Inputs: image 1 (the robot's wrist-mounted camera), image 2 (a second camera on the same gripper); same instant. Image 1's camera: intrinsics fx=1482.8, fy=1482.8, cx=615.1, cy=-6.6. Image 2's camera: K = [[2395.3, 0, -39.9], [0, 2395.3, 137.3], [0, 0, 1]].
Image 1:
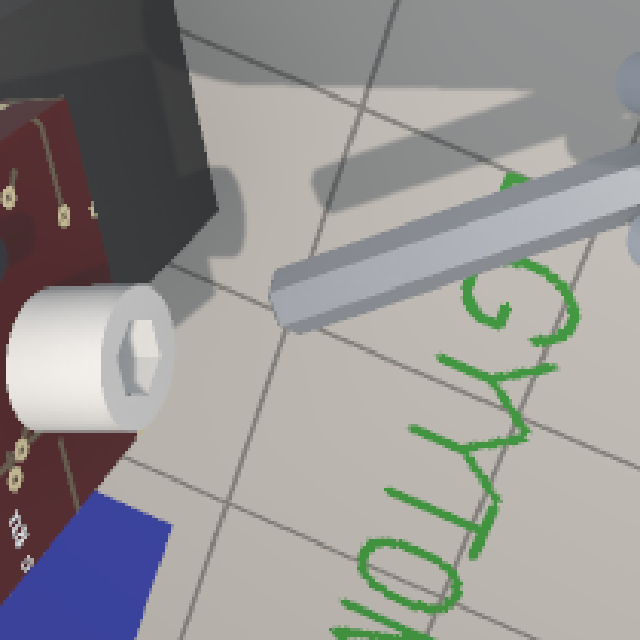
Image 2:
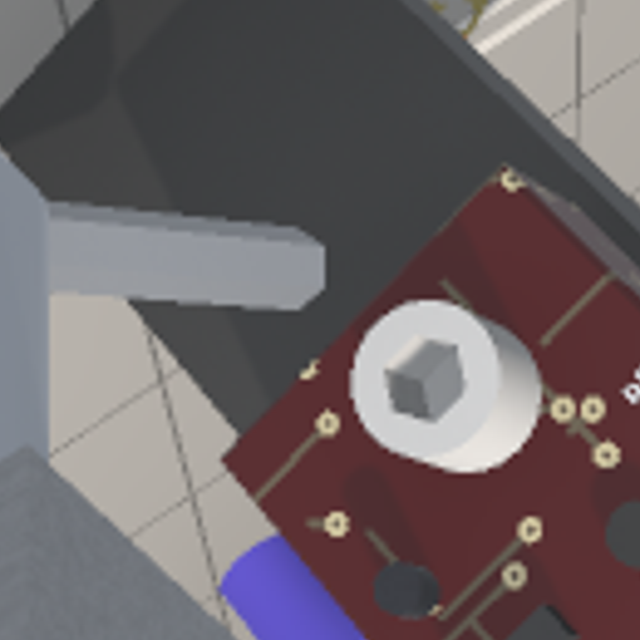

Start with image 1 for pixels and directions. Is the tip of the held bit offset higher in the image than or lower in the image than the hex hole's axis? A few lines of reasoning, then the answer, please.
Leading end at (283, 303), hex hole at (138, 357)
Gap along the axis ≈ 9.4 mm
Pushed straight in, it lands at (188, 305)
Its miss has a component of 50.4 px toward the top of the picture
Scale that way ≈ 11.59 px/mm
Offset = 50.4 / 11.59 = 4.3 mm
=> Higher
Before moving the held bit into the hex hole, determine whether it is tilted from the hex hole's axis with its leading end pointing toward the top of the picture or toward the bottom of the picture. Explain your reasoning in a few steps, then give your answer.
Leading end at (283, 303)
30 mm back along its center line: (588, 198)
If it were straight, that would be at (608, 296)
The difference has a component of 97.5 px toward the top of the picture
At about 11.75 px/mm, that's 97.5 / 11.75 = 8.3 mm
Its rear end leans asin(8.3 / 30) = 16° that way, so its leading end points toward the bottom of the picture
=> Down
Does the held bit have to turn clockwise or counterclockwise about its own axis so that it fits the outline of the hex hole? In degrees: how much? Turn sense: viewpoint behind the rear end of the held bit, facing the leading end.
Counterclockwise, 15 degrees
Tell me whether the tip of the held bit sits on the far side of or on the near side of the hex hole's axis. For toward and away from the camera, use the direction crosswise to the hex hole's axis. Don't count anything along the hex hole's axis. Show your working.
Image 1: leading end at (283, 303), hex hole at (138, 357)
Image 2: leading end at (300, 269), hex hole at (424, 378)
Let g be the gap along the axis, d the offset away from image 1's camera, and s the offset downward in image 1
s ≈ -4.3 mm
In image 1 it looks 12.2 mm out along the axis: 0.87 g + 0.5 d + 0.01 s = 12.2
In image 2 it looks -4.2 mm across the axis (down is positive): -0.81 d - 0.59 s = -4.2
Solving: g = 9.3 mm, d = 8.3 mm
=> Far side
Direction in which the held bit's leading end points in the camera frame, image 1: [-0.92, 0.34, 0.19]
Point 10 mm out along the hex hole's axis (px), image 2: (369, 356)
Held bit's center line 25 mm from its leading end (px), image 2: (61, 247)
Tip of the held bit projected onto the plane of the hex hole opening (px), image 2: (353, 292)
